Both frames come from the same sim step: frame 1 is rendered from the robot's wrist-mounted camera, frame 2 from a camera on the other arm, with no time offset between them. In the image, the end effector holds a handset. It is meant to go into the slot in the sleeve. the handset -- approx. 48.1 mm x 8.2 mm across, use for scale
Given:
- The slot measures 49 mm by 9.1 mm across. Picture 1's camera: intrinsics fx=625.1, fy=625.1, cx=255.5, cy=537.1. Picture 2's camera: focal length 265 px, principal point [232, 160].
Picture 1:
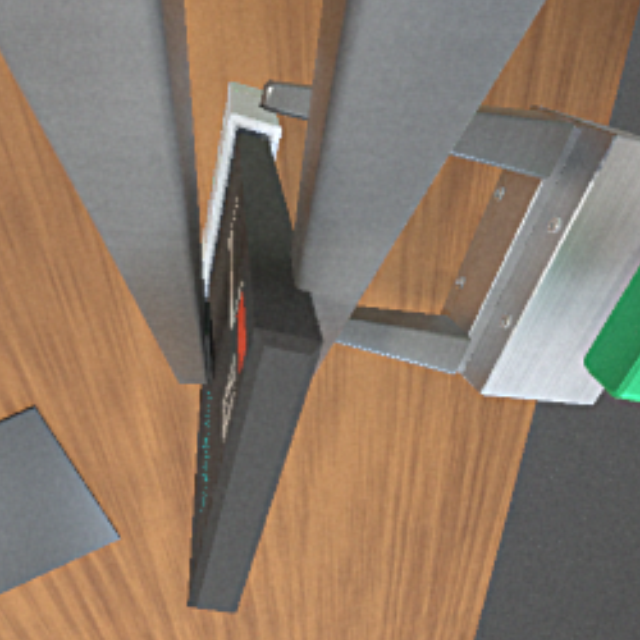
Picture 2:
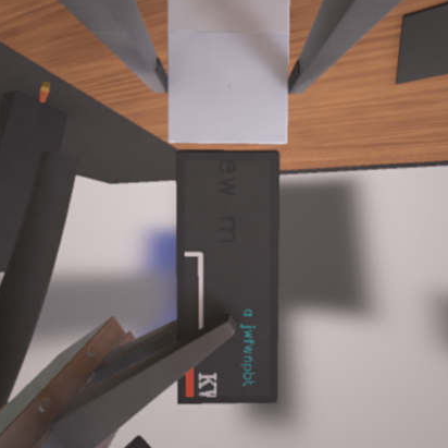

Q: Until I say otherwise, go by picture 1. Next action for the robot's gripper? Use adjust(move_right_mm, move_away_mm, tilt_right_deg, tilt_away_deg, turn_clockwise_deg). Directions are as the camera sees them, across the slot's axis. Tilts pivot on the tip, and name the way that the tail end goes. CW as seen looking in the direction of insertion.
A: adjust(0.0, -0.2, 0, 0, 0)

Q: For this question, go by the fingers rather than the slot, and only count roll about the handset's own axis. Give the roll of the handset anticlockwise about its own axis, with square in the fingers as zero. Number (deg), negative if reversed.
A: -11.1
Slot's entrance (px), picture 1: [234, 228]
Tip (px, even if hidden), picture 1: [234, 232]
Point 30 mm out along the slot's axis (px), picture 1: [235, 263]
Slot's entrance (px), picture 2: [227, 143]
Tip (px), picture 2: [228, 149]
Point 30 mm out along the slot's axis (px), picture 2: [227, 205]
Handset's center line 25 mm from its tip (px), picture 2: [227, 201]
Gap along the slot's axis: 3.1 mm
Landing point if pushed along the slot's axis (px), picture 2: [228, 143]
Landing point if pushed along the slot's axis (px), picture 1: [234, 229]
